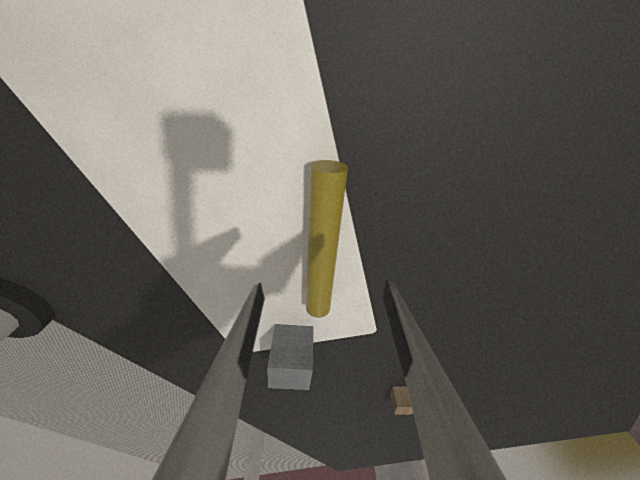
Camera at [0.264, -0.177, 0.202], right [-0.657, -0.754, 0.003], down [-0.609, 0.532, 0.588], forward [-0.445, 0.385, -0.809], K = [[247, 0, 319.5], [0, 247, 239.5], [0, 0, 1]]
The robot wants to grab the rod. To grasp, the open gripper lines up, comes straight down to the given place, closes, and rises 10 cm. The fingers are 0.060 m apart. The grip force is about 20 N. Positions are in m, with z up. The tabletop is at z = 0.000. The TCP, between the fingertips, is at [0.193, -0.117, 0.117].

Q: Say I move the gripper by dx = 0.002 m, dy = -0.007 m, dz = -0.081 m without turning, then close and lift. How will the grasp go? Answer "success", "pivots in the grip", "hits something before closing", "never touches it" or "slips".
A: never touches it

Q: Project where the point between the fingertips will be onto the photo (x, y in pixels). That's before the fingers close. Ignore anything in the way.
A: [327, 202]

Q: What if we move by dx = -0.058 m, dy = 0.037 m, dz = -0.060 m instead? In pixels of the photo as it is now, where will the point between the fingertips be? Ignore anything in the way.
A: [333, 291]

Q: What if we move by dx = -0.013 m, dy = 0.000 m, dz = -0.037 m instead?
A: [335, 256]

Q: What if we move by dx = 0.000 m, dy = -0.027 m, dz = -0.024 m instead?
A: [361, 232]

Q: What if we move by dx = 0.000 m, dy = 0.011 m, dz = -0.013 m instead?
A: [307, 281]
